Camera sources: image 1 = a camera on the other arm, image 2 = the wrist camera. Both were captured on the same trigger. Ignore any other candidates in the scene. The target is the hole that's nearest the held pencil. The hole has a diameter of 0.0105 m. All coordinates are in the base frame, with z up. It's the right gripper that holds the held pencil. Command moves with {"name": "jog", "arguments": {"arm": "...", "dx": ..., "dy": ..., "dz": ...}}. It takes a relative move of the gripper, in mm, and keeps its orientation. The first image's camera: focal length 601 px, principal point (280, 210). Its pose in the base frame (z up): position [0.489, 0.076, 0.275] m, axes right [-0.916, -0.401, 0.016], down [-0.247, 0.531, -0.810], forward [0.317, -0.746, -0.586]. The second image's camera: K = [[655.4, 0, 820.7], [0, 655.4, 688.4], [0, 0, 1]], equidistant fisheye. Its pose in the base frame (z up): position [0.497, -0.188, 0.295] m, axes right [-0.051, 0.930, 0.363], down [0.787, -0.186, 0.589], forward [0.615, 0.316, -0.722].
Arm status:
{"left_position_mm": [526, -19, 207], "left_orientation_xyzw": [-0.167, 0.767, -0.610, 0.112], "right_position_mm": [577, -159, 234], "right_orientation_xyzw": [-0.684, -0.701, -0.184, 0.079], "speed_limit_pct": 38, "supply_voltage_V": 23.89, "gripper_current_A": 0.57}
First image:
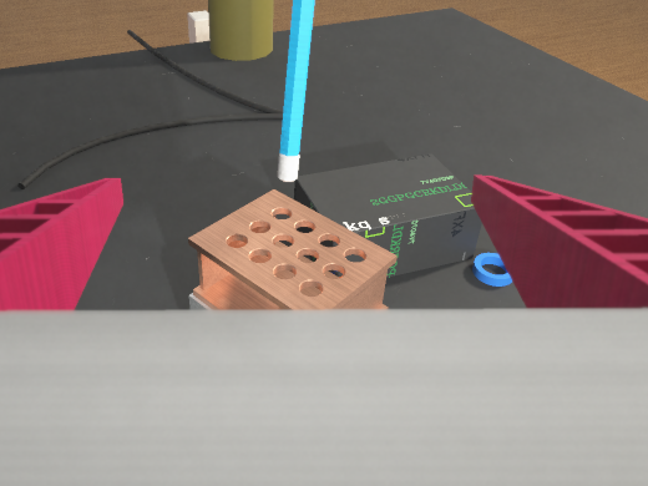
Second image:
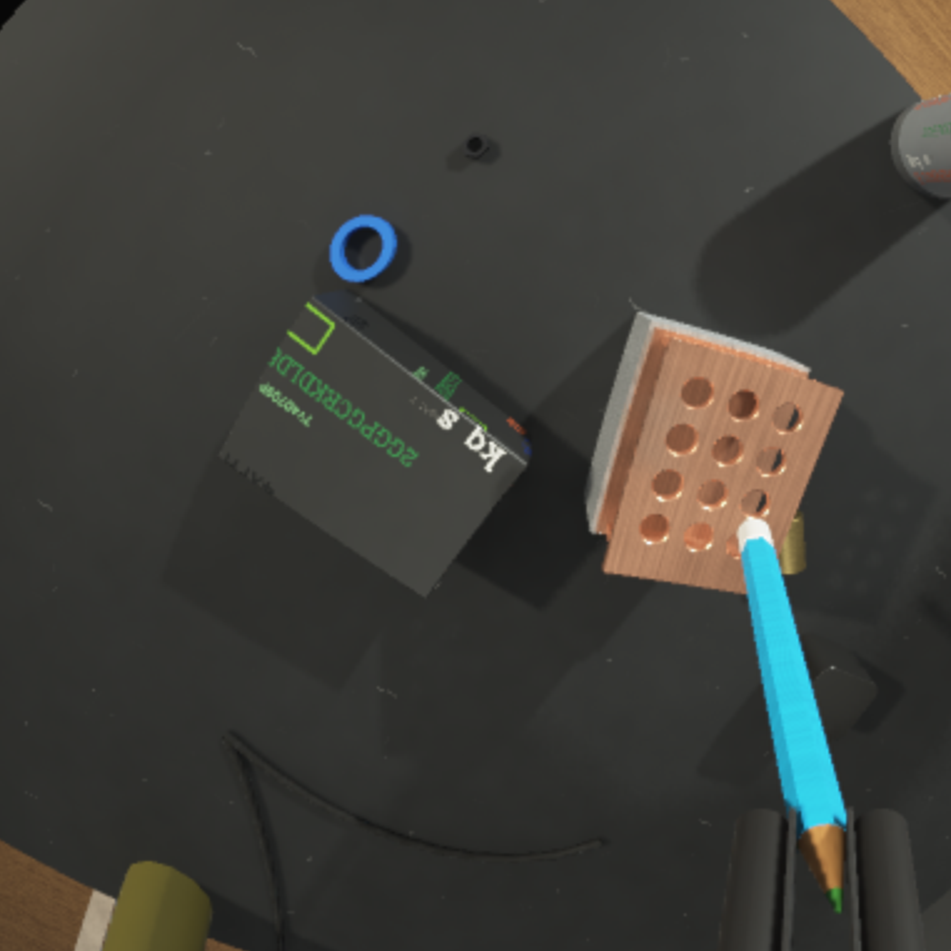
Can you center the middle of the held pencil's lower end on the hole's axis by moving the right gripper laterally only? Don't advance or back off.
{"name": "jog", "arguments": {"arm": "right", "dx": 2, "dy": -3, "dz": 0}}

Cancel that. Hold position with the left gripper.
{"name": "jog", "arguments": {"arm": "left", "dx": 0, "dy": 0, "dz": 0}}

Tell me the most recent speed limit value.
38%
